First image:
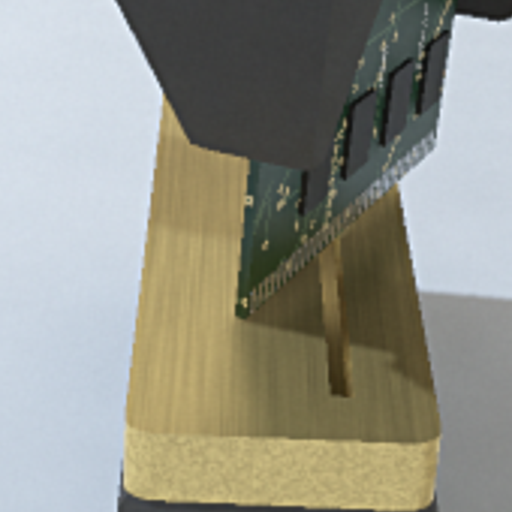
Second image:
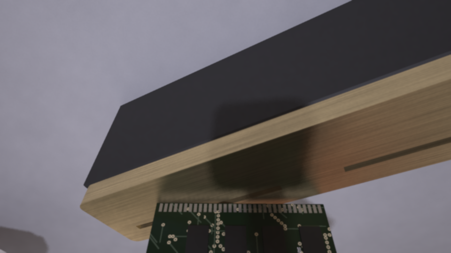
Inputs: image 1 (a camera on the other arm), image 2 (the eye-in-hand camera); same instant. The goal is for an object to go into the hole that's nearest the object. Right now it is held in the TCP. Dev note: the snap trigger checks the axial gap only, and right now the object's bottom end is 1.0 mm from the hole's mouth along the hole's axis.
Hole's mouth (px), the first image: x=332, y=278
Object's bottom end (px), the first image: x=343, y=226
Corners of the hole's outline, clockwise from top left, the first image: x=314, y=183, x=334, y=184, x=355, y=397, x=329, y=396
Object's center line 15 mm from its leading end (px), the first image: x=355, y=130
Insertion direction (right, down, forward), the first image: [0.00, 0.85, 0.53]
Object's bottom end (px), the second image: x=239, y=204
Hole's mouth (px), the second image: x=203, y=209
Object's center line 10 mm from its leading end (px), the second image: x=240, y=227
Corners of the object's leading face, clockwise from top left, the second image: x=160, y=202, x=320, y=203, x=319, y=205, x=160, y=204
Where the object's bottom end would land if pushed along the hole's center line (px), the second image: x=239, y=202
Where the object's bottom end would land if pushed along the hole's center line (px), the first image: x=342, y=232

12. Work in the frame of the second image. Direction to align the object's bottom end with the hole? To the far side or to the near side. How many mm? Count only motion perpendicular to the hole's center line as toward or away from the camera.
5.4 mm to the far side

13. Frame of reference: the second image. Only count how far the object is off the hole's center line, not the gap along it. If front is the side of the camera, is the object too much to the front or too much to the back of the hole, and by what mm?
Too much to the front, 5.4 mm.

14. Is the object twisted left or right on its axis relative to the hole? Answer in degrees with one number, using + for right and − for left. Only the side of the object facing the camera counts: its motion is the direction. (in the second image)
+25.9

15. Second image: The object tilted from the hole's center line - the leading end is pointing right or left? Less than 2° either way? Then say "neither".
neither

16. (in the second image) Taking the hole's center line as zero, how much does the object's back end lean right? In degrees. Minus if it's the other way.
-1.3

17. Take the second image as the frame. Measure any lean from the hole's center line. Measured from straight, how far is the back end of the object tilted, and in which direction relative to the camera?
2.9°, away from the camera
